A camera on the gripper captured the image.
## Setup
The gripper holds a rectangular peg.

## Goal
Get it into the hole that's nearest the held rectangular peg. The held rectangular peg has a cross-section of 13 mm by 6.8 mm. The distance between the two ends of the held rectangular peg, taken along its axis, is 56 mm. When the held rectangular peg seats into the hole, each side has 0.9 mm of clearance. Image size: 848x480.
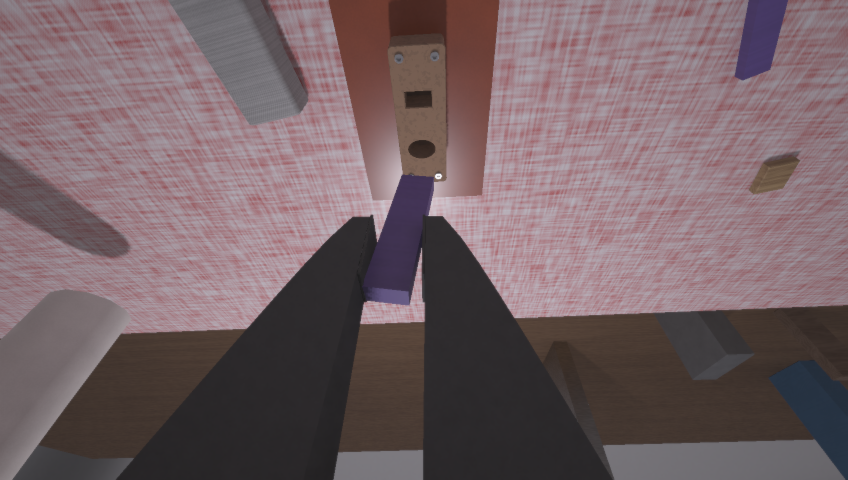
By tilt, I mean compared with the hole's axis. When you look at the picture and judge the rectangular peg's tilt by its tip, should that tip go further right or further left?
The tip should go further left.
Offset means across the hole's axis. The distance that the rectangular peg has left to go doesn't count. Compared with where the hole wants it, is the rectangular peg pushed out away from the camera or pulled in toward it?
Pushed out
